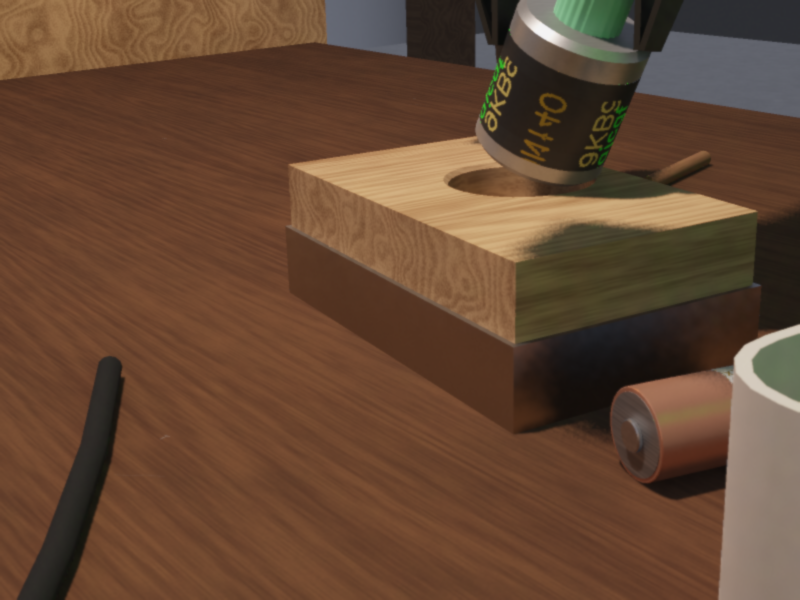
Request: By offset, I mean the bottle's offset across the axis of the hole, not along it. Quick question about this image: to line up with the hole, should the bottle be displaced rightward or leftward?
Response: It should be displaced leftward.

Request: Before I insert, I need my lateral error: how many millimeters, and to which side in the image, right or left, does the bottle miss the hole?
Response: 4.8 mm, right

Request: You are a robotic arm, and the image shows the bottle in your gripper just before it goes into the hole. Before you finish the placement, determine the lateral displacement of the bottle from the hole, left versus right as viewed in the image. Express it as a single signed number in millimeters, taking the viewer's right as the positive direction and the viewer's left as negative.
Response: +4.8 mm

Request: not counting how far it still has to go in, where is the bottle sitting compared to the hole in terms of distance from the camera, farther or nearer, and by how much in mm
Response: nearer, 2.3 mm

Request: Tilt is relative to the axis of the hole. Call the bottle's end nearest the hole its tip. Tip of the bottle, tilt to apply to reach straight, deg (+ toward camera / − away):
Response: 15.9°

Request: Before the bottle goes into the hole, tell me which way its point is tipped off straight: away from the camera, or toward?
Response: Away

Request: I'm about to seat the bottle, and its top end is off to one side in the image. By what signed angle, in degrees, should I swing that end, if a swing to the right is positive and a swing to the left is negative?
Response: -18.4°
